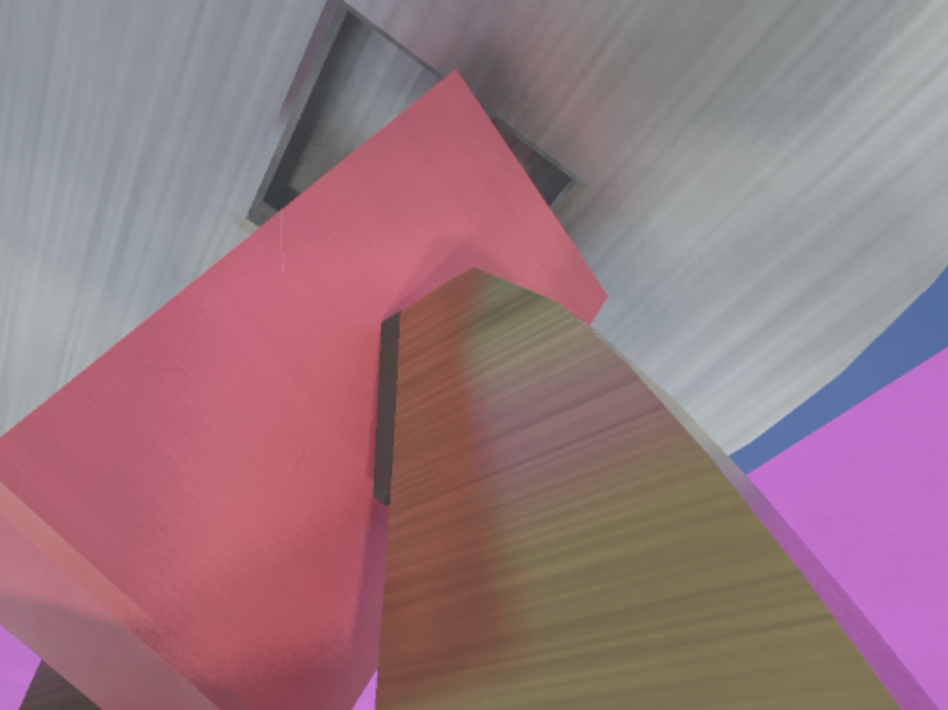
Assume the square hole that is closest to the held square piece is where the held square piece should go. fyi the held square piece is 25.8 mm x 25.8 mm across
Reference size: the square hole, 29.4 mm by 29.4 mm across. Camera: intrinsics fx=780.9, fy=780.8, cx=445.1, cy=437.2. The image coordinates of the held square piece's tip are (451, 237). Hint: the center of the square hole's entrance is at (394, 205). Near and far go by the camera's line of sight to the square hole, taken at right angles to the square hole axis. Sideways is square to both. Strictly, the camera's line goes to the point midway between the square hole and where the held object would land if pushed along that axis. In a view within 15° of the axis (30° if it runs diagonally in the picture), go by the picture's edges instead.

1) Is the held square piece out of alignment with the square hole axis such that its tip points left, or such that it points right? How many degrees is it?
8° right
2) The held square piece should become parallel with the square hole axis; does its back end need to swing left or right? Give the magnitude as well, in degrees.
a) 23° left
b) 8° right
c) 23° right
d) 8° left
b
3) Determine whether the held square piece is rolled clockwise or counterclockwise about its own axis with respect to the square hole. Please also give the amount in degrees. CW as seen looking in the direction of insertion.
18° clockwise
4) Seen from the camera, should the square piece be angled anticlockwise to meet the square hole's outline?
Yes
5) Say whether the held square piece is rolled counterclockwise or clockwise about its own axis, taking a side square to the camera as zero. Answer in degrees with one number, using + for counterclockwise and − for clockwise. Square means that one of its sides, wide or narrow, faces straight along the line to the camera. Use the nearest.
-12
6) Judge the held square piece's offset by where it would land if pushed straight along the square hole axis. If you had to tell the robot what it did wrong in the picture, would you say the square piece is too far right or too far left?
I'd say it's too far right.
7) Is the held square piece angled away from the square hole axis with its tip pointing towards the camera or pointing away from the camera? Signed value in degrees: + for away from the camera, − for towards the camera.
-8
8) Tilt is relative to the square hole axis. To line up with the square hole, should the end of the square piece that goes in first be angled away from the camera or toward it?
away
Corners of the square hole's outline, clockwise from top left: (335, 6), (575, 186), (438, 354), (241, 222)
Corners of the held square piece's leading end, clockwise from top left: (319, 193), (459, 79), (599, 287), (445, 354)
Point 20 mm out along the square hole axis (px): (326, 302)
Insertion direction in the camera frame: [0.28, -0.67, 0.69]
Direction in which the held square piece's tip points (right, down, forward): [0.46, -0.65, 0.60]
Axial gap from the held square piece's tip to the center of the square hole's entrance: 0.0046 m
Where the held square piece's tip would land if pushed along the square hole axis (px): (462, 217)
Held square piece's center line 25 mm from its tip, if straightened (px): (370, 380)
